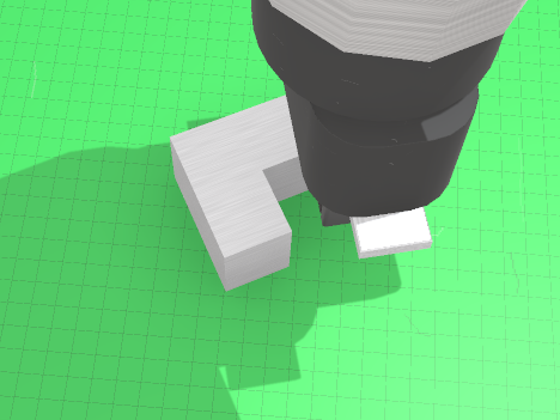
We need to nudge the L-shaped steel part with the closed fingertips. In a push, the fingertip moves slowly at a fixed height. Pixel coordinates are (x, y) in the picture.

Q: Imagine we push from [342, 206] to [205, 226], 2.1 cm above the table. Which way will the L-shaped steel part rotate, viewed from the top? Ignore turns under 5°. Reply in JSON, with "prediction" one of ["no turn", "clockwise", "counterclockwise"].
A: {"prediction": "clockwise"}
